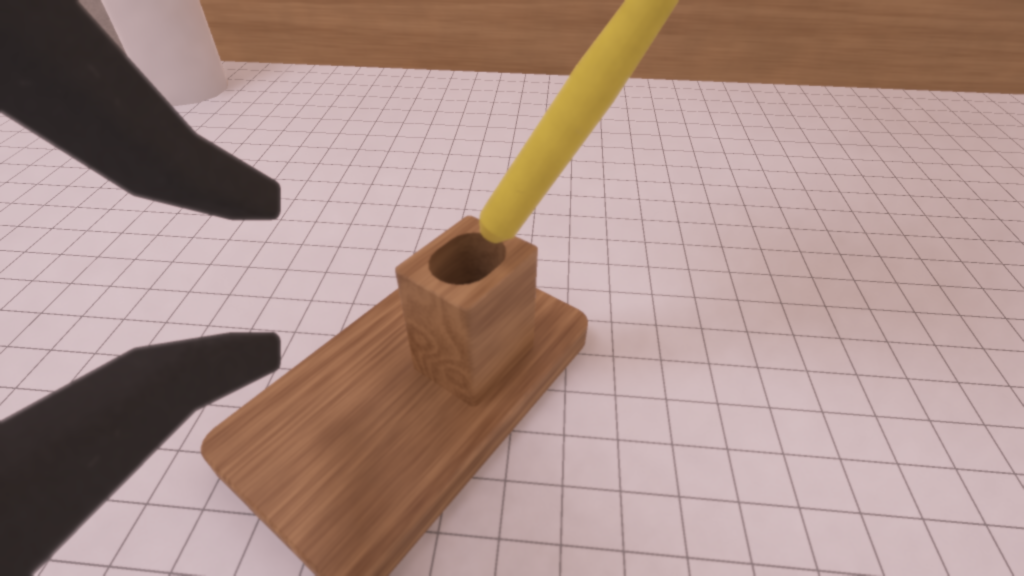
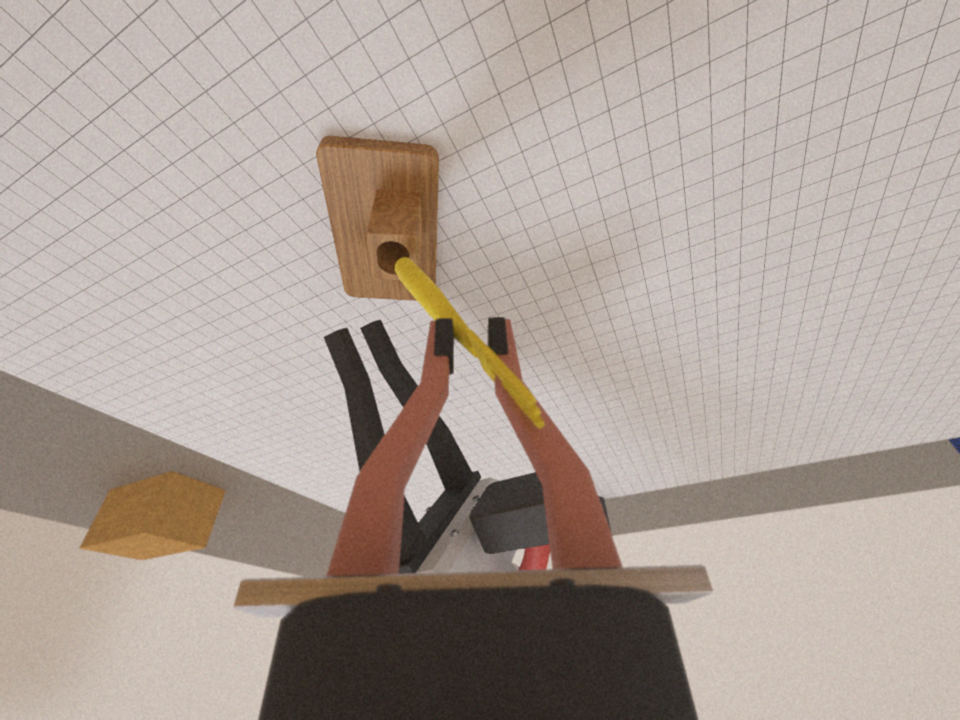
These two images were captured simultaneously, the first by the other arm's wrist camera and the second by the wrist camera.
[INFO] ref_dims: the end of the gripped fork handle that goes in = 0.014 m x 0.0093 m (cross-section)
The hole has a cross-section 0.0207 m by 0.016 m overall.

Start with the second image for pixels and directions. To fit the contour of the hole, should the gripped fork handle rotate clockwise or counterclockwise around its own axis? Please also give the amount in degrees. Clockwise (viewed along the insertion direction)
21° clockwise

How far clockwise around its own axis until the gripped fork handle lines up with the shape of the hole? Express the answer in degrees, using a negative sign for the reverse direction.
21

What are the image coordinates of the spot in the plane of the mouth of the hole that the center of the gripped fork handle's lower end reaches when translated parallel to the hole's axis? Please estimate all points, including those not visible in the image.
[405, 255]

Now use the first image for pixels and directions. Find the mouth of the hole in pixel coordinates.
[467, 257]

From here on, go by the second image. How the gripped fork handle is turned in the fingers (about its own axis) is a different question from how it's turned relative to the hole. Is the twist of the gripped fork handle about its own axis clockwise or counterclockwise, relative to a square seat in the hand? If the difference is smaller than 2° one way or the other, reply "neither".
counterclockwise

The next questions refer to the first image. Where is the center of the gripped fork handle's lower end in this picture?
[492, 230]

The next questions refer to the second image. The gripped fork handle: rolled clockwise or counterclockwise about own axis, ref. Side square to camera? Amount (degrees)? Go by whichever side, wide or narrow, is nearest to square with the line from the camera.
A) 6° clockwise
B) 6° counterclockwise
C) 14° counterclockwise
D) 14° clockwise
D

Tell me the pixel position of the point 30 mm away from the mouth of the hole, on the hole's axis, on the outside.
[386, 301]

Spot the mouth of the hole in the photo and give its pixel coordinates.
[393, 258]

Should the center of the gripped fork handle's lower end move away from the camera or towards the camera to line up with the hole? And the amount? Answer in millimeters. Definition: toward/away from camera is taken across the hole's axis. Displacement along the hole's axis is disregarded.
3 mm away

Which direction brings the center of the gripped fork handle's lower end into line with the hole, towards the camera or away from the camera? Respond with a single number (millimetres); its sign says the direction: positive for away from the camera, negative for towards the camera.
3

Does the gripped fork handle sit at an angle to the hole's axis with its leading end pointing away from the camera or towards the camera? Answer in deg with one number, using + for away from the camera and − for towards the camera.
23

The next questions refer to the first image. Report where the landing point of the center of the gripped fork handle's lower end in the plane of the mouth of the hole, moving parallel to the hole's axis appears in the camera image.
[493, 262]

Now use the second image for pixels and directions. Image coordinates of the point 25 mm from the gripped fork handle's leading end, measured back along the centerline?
[422, 288]

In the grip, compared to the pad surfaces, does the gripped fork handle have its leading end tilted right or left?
left

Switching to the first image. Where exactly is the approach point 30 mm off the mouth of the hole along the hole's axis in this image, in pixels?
[460, 146]

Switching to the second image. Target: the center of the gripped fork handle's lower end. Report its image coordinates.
[403, 268]

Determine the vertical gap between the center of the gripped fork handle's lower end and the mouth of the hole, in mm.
10

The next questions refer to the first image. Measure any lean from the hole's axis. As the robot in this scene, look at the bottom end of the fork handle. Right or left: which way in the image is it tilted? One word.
left

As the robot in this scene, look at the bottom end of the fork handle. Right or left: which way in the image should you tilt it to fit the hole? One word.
right
